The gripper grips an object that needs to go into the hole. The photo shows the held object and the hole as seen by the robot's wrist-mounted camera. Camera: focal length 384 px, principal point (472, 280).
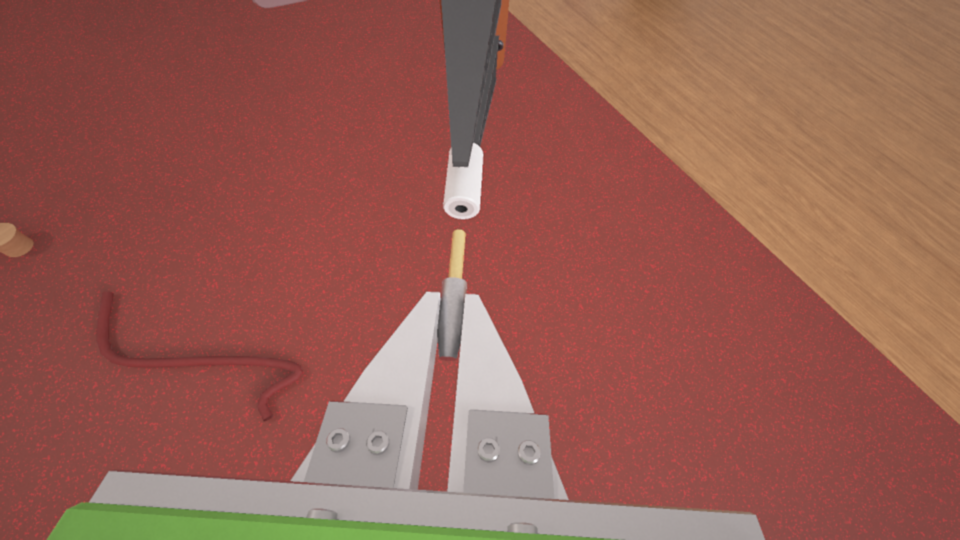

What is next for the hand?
It's lined up and straight, so push it straight in.
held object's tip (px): (459, 232)
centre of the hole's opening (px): (461, 208)
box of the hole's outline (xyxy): [454, 204, 467, 212]
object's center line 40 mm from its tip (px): (448, 356)
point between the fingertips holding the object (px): (453, 302)
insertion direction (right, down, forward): [0.06, -0.89, 0.45]
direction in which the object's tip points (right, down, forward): [0.06, -0.89, 0.45]
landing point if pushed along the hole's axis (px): (461, 208)
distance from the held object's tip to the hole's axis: 0.0 mm
